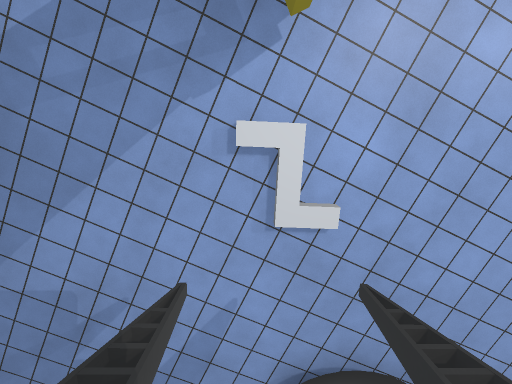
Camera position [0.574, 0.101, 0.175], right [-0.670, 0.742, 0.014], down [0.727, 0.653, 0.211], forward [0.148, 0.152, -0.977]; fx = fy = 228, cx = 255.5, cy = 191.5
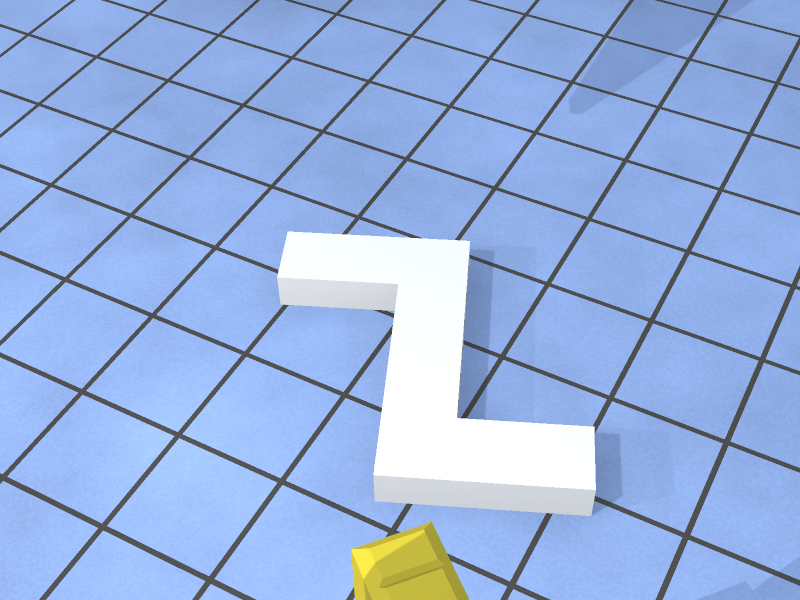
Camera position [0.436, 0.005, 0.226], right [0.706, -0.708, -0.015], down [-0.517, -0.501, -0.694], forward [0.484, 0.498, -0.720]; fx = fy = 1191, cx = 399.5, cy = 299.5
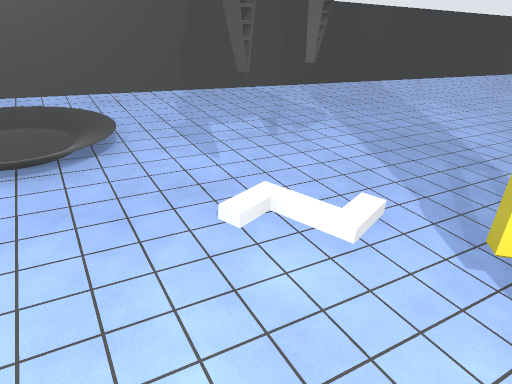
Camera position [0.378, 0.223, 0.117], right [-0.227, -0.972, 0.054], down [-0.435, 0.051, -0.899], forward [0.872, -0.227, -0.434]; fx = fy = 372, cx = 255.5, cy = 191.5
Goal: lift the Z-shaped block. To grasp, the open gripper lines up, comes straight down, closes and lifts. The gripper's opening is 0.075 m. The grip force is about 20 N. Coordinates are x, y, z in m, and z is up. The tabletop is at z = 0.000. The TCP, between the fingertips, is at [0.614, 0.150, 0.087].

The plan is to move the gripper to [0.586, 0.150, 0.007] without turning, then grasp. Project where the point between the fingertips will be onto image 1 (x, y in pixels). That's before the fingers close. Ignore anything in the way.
[289, 198]

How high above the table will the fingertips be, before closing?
0.007 m

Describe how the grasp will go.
It's held firmly, and lifts cleanly.
